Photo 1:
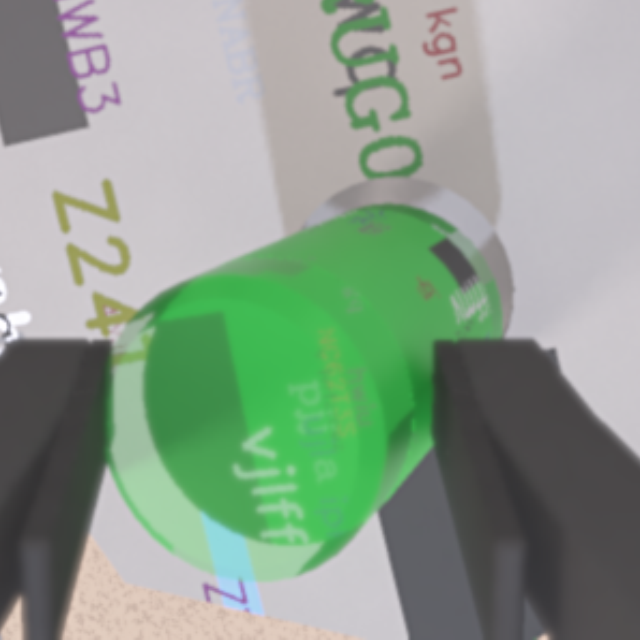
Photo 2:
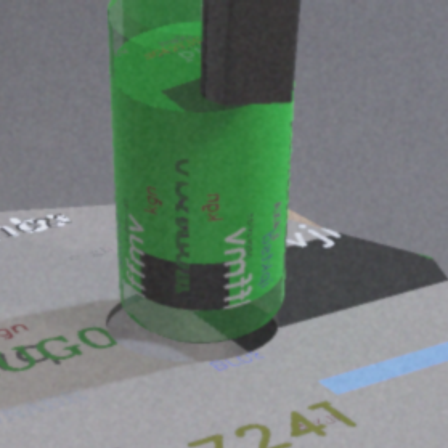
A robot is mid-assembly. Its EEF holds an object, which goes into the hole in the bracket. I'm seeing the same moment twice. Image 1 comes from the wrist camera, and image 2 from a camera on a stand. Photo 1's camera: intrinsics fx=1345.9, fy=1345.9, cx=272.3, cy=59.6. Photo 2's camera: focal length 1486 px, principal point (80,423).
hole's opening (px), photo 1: (397,289)
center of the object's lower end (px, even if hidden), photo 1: (396,310)
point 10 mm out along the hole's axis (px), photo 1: (391,309)
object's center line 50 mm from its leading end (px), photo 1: (263,407)
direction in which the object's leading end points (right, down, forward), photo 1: [0.36, -0.02, 0.93]
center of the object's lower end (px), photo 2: (201,299)
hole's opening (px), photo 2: (192,321)
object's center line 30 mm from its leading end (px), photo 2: (201,157)
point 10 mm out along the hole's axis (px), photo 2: (192,271)
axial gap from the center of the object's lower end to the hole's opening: 4.2 mm
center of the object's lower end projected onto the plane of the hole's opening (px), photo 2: (201,320)
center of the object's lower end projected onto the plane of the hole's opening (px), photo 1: (399,302)
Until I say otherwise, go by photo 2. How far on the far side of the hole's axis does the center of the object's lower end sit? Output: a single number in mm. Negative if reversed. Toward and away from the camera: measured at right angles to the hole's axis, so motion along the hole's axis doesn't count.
0.7
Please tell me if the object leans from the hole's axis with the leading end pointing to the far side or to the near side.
far side
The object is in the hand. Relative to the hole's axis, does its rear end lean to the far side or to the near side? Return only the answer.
near side
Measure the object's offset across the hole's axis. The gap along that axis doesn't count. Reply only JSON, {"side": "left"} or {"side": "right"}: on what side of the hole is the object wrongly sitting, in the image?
{"side": "right"}
